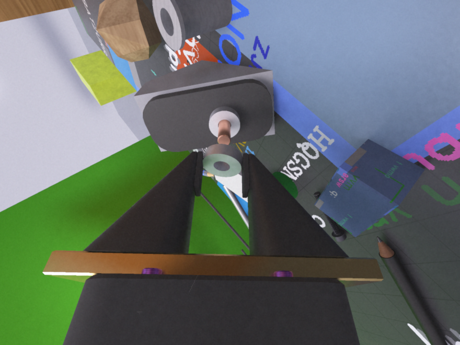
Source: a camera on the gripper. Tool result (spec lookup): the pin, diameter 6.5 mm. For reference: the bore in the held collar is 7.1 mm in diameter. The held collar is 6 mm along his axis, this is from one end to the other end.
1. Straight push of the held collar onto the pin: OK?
No. Tilt the held collar's rear end 8° to the right and 14° toward the viewer, pivoting on its leading end. Then guide it straight on.
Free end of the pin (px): (224, 141)
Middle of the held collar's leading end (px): (223, 156)
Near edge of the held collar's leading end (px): (223, 143)
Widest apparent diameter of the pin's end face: 12 px
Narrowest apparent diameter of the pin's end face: 10 px
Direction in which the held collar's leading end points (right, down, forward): [0.14, -0.82, 0.55]
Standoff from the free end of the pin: 12.1 mm
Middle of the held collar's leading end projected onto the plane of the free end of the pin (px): (224, 141)
